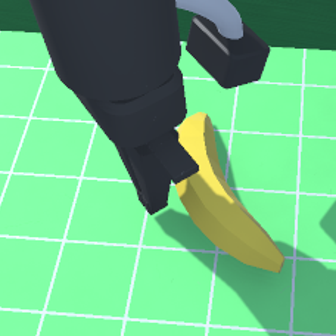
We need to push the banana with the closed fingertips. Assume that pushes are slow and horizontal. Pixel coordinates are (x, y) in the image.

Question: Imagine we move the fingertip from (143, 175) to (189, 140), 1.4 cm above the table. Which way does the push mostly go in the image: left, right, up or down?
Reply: right

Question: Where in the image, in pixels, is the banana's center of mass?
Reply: (211, 188)

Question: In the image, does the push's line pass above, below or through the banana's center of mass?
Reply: Above it

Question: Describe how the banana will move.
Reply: It slides, and turns clockwise by about 20° (seen from above).
